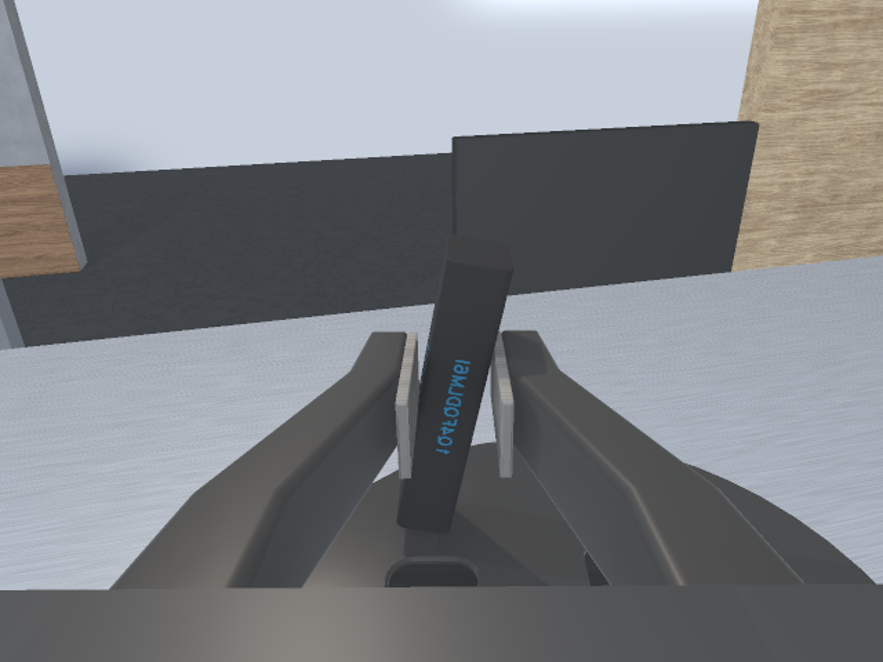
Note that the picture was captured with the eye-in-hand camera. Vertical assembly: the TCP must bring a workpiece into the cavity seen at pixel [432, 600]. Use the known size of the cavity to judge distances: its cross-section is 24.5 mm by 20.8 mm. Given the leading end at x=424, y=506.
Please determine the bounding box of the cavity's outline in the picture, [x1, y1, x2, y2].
[383, 558, 480, 649]

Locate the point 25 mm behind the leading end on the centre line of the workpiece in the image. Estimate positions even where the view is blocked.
x=441, y=426

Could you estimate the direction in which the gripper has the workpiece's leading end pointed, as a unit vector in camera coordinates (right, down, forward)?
[-0.18, 0.88, 0.44]

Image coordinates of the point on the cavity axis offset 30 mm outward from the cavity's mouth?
x=428, y=495

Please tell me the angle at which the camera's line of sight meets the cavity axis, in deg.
41°

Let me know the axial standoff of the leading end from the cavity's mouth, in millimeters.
5.1 mm

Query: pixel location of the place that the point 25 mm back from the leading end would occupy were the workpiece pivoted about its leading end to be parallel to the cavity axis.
x=421, y=425

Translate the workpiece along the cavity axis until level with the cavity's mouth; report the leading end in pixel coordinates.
x=425, y=522

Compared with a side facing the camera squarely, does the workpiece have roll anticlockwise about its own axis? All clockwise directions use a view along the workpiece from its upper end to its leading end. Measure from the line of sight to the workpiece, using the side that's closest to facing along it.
yes

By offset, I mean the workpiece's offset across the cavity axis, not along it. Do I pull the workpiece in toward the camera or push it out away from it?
Pull it in toward the camera, 24.7 mm.

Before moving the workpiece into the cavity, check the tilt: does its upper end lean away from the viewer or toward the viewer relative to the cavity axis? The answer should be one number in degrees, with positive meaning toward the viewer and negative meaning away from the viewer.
1

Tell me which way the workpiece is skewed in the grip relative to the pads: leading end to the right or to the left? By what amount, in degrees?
left, 11°

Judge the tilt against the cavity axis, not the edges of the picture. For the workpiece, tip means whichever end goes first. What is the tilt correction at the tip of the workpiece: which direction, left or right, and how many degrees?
Right, 11°

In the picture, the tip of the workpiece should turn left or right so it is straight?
right
